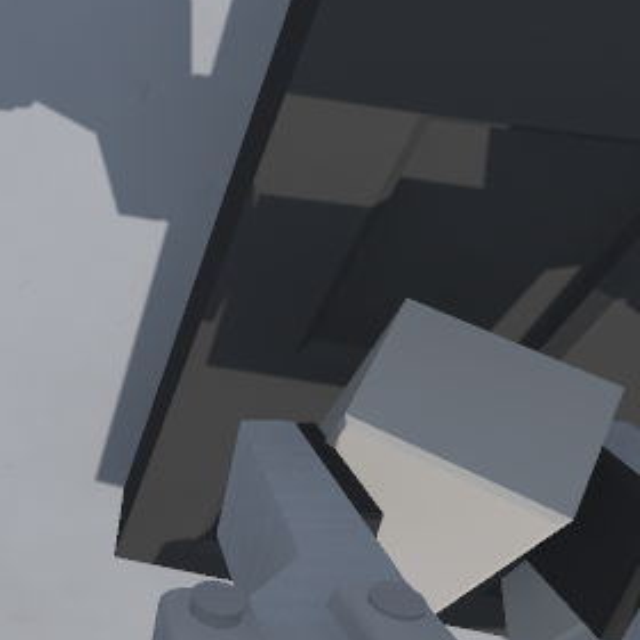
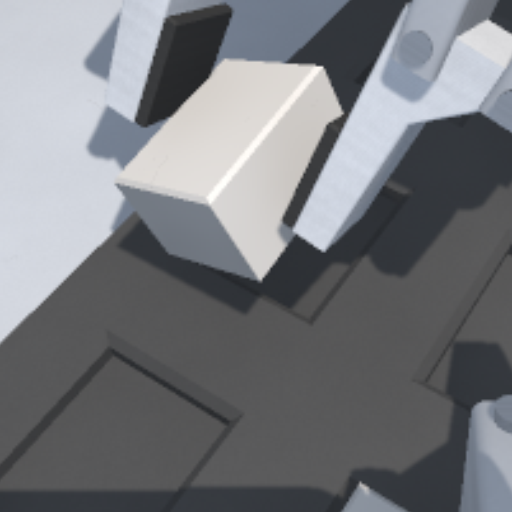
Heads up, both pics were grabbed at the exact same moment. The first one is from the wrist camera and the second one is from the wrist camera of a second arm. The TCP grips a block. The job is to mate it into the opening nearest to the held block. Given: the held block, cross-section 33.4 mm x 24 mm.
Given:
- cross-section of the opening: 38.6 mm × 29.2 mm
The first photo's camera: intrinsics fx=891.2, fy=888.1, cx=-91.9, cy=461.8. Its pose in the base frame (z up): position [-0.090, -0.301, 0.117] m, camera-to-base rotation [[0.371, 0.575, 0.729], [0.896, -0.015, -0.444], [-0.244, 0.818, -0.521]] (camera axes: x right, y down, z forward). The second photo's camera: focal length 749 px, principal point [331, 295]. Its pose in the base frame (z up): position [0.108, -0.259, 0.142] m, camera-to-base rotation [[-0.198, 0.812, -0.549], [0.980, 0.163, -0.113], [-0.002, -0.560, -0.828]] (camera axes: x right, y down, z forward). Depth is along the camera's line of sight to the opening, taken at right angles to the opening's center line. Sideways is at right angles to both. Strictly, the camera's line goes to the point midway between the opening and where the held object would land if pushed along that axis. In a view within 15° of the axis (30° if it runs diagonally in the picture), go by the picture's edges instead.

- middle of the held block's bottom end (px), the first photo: [446, 411]
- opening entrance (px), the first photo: [481, 272]
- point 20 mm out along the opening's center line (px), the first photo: [497, 392]
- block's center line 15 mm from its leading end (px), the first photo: [404, 498]
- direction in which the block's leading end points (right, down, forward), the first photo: [0.56, -0.75, 0.35]
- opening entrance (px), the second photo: [301, 218]
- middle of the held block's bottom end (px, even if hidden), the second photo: [265, 204]
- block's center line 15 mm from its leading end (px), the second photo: [230, 145]
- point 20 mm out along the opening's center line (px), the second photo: [297, 150]
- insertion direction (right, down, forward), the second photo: [0.00, 0.56, 0.83]
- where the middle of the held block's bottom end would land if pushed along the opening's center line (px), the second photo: [270, 251]
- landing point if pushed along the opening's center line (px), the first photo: [438, 327]
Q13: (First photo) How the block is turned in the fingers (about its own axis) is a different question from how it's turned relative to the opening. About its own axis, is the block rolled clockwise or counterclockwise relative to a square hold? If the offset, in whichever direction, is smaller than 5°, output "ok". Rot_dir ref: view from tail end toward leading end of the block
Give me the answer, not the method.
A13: ok
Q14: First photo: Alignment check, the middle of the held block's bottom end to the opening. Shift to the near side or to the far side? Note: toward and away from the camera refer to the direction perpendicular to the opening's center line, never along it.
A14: near side
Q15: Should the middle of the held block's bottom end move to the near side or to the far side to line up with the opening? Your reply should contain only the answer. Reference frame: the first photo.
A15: near side
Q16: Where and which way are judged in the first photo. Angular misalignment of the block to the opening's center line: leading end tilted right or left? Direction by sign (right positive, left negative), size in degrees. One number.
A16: +20.6
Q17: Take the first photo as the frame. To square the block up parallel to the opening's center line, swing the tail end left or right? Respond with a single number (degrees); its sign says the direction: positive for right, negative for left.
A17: +20.6
